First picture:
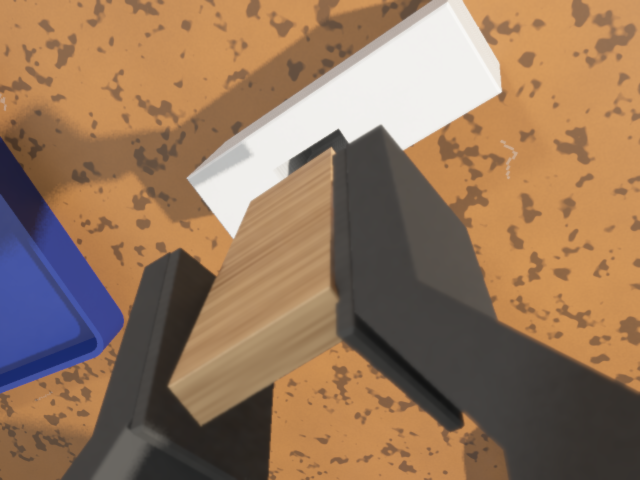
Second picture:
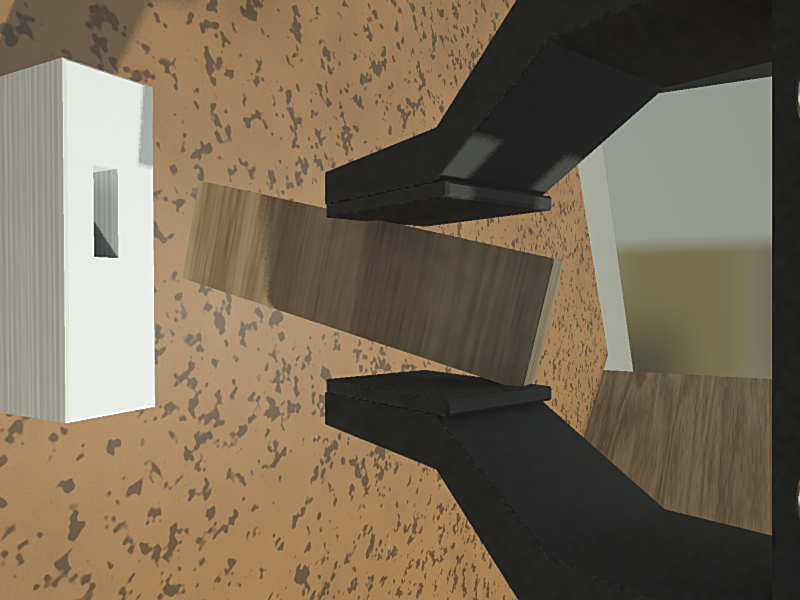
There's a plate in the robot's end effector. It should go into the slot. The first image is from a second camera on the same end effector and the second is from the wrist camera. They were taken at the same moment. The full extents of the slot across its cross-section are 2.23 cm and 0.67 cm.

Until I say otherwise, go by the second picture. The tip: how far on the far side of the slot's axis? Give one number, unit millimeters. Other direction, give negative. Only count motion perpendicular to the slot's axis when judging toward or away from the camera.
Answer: +1
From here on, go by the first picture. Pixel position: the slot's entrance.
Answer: [311, 159]
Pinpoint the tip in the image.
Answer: [298, 185]
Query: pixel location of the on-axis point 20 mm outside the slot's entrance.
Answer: [293, 187]
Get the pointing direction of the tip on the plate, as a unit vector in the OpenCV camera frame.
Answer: [0.02, -0.31, 0.95]
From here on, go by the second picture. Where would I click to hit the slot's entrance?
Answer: [106, 212]
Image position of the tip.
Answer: [200, 230]
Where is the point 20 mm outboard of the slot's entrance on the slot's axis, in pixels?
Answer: [161, 206]
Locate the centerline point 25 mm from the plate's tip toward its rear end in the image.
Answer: [285, 254]
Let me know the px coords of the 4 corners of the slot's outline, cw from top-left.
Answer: [93, 164], [117, 168], [118, 258], [93, 257]
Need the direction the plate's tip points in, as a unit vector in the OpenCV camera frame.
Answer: [-0.84, -0.24, 0.48]
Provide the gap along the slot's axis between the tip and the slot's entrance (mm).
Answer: 31
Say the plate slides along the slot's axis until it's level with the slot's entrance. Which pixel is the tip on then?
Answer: [112, 237]
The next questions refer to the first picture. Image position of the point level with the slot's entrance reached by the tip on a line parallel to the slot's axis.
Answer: [326, 142]
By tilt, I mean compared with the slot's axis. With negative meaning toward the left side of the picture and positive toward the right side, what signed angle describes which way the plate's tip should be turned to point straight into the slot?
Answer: +11.1°
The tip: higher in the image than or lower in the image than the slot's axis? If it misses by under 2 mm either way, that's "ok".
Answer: higher
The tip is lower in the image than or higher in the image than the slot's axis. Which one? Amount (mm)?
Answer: 5 mm higher
